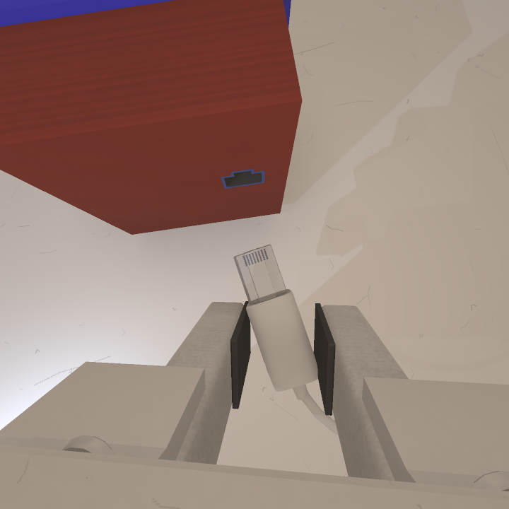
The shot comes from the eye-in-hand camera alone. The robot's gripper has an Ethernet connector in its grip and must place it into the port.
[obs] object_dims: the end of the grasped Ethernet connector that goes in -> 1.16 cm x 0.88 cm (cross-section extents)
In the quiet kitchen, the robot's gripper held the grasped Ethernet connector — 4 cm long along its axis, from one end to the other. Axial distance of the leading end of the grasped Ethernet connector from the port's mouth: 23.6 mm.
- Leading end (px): (252, 250)
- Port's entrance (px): (243, 180)
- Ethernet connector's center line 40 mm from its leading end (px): (295, 376)
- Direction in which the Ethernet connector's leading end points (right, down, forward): [-0.32, -0.95, 0.03]
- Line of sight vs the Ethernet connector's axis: 88°
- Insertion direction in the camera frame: [-0.14, -0.98, 0.17]
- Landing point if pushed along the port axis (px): (242, 178)

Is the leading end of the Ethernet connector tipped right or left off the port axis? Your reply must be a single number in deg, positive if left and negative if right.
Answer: 11

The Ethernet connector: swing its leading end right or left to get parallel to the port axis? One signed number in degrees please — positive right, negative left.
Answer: 11

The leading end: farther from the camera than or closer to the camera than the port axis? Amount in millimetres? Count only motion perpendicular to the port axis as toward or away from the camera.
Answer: Closer, 1.1 mm

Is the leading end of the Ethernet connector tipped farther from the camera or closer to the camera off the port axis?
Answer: Closer

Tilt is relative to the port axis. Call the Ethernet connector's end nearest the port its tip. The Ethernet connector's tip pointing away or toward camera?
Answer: toward
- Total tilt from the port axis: 14°
